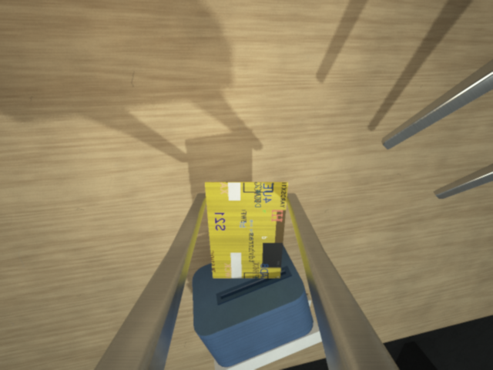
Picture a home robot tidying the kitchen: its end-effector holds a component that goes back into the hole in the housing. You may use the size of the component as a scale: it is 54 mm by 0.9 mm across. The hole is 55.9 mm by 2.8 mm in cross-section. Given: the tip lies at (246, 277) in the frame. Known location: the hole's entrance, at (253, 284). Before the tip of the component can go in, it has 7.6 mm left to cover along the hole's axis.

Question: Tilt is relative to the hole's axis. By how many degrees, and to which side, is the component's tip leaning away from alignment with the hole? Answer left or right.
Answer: 16 degrees, left

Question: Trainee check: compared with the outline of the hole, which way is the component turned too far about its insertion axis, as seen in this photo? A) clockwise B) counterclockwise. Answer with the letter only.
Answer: A

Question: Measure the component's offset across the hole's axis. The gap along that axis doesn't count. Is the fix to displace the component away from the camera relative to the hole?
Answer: No

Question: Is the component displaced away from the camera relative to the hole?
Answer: Yes

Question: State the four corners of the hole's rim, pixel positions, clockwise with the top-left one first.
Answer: (220, 295), (284, 270), (285, 273), (221, 298)

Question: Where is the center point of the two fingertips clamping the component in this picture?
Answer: (246, 195)

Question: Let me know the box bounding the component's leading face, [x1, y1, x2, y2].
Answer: [214, 277, 278, 278]

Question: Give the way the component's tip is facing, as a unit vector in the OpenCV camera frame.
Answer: [0.00, 0.89, 0.45]

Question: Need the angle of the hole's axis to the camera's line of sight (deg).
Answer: 40 degrees

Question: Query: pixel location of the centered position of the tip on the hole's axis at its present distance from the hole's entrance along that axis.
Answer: (250, 278)

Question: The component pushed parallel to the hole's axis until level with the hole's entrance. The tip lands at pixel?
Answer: (249, 283)

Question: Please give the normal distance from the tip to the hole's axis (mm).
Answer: 4.0 mm

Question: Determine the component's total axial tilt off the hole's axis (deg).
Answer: 16 degrees
